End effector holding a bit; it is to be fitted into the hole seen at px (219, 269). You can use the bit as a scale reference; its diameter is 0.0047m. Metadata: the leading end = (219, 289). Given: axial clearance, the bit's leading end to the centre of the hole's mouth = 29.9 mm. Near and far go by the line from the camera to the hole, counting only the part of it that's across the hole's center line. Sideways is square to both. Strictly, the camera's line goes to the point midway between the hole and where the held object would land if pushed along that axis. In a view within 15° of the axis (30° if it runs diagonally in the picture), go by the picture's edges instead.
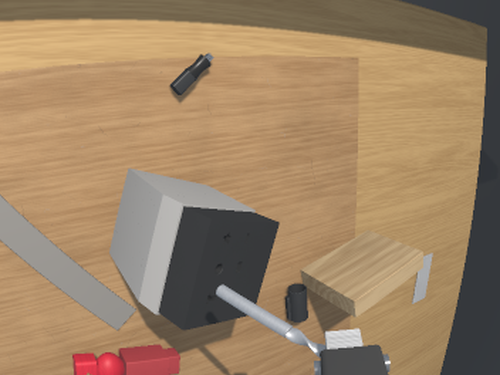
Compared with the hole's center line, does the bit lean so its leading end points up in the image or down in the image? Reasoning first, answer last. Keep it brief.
Leading end at (219, 289)
30 mm back along its center line: (286, 330)
If it were straight, that would be at (286, 326)
The difference has a component of 4.0 px down in the image
At about 3.0 px/mm, that's 4.0 / 3.0 = 1.3 mm
Its back end leans asin(1.3 / 30) = 2° that way, so its leading end points up in the image
Answer: up
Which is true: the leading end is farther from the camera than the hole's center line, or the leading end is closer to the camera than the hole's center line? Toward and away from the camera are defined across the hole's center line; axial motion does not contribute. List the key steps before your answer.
Leading end at (219, 289), hole at (219, 269)
Gap along the axis ≈ 29.9 mm
Pushed straight in, it lands at (167, 258)
Its miss has a component of 49.6 px closer to the camera
Scale that way ≈ 1.46 px/mm
Offset = 49.6 / 1.46 = 34.0 mm
Answer: closer
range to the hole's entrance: 19.9 cm
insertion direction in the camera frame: [-0.80, -0.24, 0.55]
